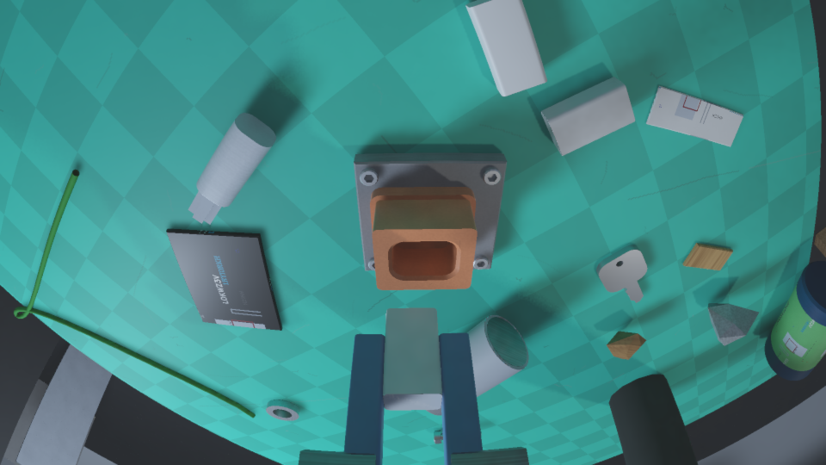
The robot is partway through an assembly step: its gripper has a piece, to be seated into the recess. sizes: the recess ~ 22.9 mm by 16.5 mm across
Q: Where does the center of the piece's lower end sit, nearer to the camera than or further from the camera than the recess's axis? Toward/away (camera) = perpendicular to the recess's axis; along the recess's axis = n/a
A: further
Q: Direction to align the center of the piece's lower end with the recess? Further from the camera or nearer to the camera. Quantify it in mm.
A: 8.2 mm nearer
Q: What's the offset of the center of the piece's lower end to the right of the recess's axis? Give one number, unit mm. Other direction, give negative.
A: -4.9
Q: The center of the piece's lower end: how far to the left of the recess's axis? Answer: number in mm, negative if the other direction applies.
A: 4.9
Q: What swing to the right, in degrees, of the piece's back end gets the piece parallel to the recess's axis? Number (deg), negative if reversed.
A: 0
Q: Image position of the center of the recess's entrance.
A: (424, 261)
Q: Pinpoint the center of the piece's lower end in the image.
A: (411, 317)
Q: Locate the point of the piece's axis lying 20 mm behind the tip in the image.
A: (412, 368)
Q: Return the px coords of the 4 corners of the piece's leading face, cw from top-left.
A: (385, 307), (437, 307), (435, 326), (387, 327)
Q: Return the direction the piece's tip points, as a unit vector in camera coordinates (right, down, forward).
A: [-0.01, -0.62, 0.78]
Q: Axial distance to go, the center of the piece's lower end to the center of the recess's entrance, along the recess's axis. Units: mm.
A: 18.6 mm
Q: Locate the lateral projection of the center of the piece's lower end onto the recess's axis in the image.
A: (426, 301)
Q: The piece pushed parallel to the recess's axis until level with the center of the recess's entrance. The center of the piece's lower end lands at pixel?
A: (411, 278)
